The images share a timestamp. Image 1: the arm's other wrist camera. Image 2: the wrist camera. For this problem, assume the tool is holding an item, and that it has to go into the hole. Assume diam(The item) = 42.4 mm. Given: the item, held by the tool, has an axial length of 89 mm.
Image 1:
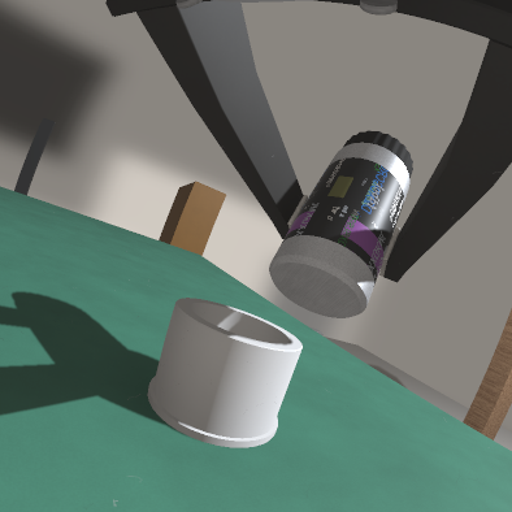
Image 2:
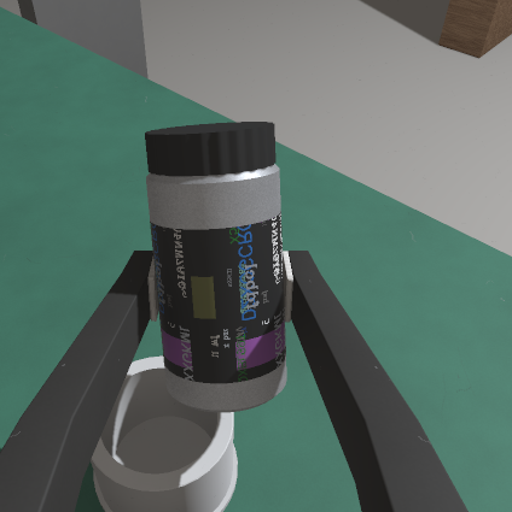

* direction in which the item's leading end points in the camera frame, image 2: [0.07, 0.96, 0.28]
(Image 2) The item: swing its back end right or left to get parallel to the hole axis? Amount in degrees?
0°
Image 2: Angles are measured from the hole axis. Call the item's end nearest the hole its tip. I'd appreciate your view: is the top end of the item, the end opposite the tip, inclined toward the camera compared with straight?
No
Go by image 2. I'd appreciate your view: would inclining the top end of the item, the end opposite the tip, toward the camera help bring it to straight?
Yes
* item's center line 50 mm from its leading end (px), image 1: (354, 207)
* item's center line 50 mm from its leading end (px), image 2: (217, 248)
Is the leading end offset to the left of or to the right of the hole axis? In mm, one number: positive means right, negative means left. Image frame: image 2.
26
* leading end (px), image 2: (226, 383)
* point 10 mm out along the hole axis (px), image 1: (247, 300)
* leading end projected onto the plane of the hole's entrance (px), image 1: (294, 346)
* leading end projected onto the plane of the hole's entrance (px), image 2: (226, 418)
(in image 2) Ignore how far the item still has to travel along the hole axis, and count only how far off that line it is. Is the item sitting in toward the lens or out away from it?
in
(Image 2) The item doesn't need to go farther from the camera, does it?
Yes, it does.
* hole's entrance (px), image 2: (158, 417)
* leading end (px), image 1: (314, 292)
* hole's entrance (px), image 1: (240, 321)
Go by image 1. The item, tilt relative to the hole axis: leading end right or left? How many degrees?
left, 5°
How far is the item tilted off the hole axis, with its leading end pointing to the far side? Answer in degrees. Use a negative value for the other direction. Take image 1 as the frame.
-28
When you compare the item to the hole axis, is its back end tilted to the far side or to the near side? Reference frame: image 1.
far side
